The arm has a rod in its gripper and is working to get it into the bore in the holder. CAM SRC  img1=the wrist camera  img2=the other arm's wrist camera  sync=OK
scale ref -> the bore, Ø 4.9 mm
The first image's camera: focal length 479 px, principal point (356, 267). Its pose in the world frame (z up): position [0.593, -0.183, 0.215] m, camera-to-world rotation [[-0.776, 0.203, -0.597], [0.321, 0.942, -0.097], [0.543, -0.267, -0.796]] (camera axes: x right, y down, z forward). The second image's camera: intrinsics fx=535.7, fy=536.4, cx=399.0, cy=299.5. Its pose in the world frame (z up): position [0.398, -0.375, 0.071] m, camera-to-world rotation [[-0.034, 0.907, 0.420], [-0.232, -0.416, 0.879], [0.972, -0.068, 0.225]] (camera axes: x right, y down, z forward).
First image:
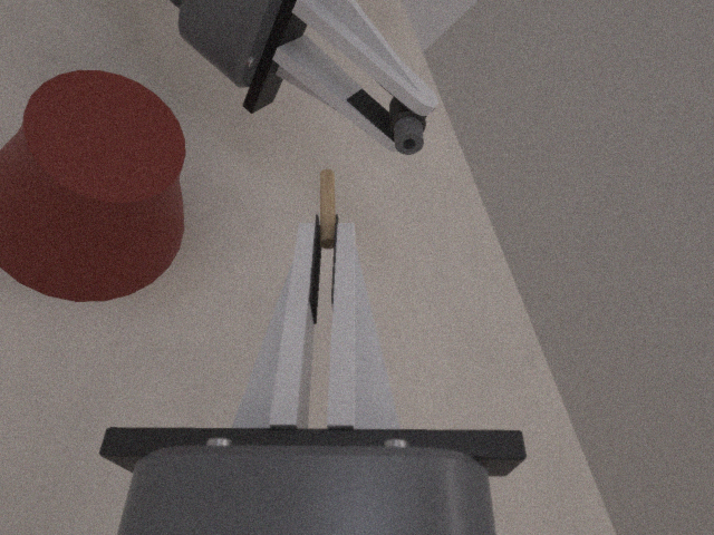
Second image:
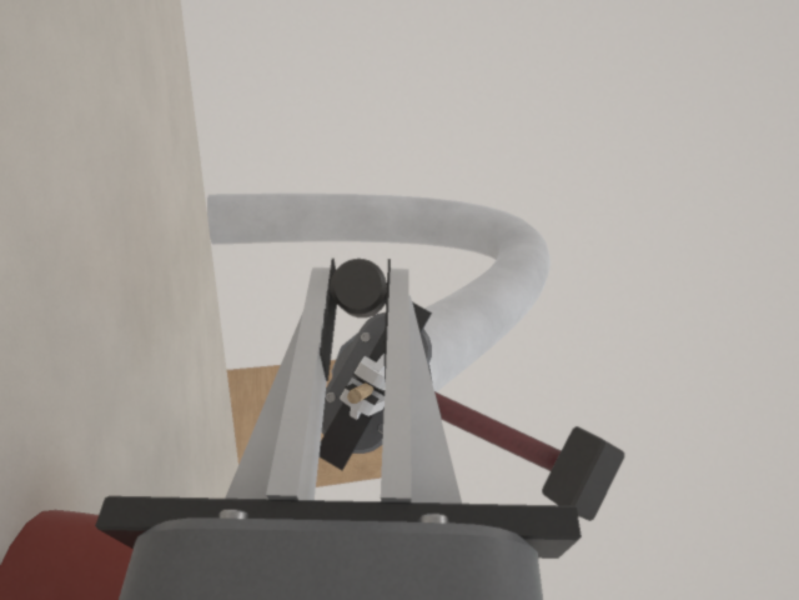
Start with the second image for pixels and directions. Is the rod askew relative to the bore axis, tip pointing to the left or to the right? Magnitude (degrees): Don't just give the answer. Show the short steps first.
Tip at (354, 396)
20 mm back along its center line: (363, 391)
If it were straight, that would be at (359, 392)
The difference has a component of 3.8 px to the right
At about 2.73 px/mm, that's 3.8 / 2.73 = 1.4 mm
Its back end leans asin(1.4 / 20) = 4° that way, so its tip points to the left
Answer: 4° left

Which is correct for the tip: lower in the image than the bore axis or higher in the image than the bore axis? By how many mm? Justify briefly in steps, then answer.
Tip at (354, 396), bore at (365, 297)
Gap along the axis ≈ 26.0 mm
Pushed straight in, it lands at (345, 403)
Its miss has a component of 106.1 px toward the bottom of the picture
Scale that way ≈ 3.55 px/mm
Offset = 106.1 / 3.55 = 29.9 mm
Answer: 29.9 mm lower
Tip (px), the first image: (327, 174)
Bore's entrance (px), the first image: (409, 144)
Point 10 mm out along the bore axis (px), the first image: (410, 163)
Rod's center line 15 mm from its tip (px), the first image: (327, 207)
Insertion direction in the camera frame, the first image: [0.01, -0.82, 0.57]
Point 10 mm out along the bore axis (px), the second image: (367, 300)
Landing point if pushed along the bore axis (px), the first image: (330, 122)

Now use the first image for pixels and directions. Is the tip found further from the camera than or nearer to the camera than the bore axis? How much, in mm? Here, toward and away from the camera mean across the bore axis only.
10.4 mm nearer

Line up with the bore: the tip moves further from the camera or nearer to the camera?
Further
